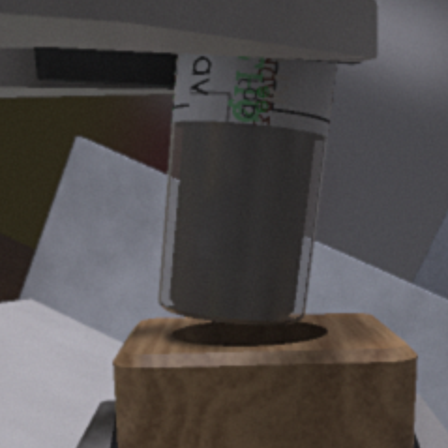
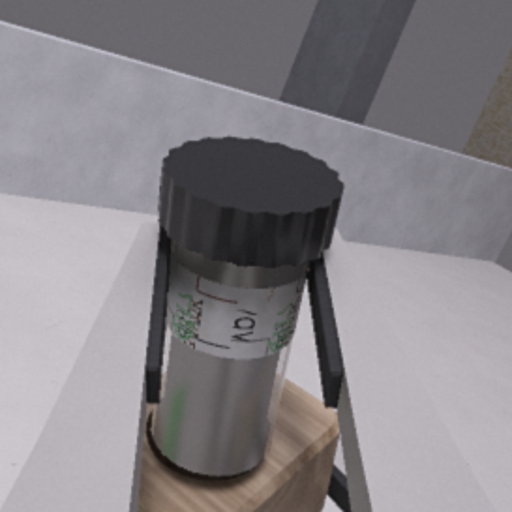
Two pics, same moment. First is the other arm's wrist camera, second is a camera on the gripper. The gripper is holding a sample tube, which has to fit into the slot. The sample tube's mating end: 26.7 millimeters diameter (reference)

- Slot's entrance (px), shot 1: (249, 331)
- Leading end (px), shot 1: (230, 314)
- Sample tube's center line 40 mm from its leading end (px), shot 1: (254, 78)
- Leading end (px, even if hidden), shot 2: (210, 434)
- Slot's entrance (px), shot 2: (209, 429)
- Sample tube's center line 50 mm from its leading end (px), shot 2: (242, 238)
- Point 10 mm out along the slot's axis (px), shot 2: (211, 398)
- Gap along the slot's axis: 3.9 mm
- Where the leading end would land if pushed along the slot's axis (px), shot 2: (209, 446)
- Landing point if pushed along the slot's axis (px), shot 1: (231, 335)
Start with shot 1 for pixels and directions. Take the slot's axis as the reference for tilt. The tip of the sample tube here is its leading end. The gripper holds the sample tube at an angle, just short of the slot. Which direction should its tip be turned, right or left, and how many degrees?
Right, 6.9 degrees
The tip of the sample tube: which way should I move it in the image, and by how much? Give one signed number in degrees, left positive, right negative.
-6.9°
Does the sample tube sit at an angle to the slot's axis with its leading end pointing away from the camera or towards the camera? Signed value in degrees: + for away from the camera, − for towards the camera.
-1.3
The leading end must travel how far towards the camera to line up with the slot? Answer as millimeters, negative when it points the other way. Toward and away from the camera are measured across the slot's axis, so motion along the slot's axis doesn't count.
-3.6
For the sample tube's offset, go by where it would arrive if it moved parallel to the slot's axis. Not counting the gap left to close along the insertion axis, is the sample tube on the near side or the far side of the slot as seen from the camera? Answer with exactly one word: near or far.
near
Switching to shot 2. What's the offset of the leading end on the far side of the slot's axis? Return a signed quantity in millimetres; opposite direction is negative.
-4.9
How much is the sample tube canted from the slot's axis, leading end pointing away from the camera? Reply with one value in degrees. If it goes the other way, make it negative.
-6.1
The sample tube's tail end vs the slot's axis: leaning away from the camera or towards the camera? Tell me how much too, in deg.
Away, 6.1°
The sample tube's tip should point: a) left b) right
b
